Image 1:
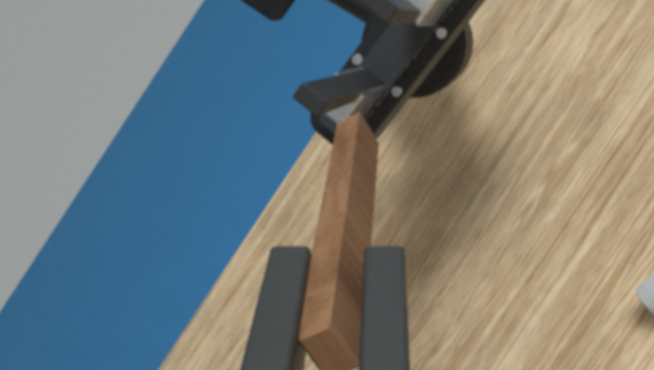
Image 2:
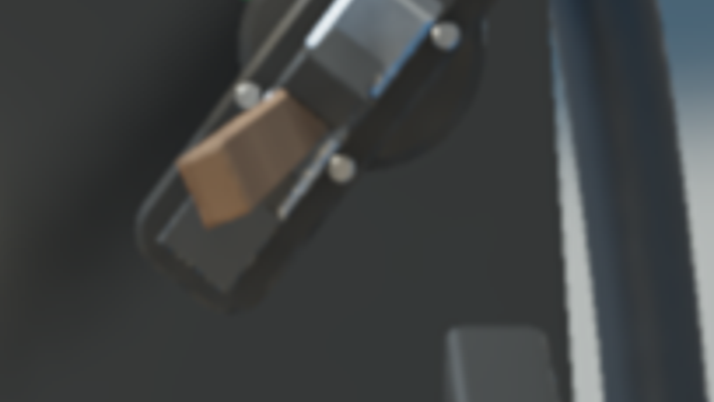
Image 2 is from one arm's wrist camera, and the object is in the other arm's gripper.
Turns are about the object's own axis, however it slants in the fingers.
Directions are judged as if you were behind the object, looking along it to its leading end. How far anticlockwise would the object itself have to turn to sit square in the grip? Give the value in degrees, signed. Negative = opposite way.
-29
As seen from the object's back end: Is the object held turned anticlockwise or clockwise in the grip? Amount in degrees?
29 degrees anticlockwise
